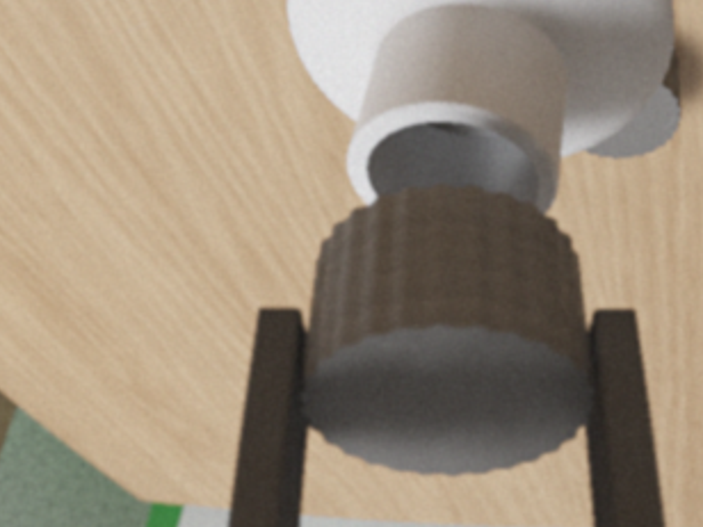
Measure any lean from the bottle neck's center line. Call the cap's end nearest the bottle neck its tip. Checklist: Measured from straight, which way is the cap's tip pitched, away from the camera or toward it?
The tip is pitched 6° away from the camera.
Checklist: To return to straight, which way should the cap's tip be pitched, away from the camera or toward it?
The tip should be pitched 6° toward the camera.
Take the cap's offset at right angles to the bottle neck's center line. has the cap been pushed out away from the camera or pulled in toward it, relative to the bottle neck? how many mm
pushed out away from the camera, 1.0 mm
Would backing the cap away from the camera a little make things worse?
Yes
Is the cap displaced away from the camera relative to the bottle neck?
Yes
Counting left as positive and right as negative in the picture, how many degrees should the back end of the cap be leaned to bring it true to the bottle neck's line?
7°
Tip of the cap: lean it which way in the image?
Right
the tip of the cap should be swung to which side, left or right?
right
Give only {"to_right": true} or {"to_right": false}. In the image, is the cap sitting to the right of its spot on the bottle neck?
{"to_right": true}
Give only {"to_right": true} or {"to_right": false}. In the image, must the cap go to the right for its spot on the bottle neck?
{"to_right": false}
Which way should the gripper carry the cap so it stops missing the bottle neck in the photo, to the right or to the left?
It should carry it to the left.
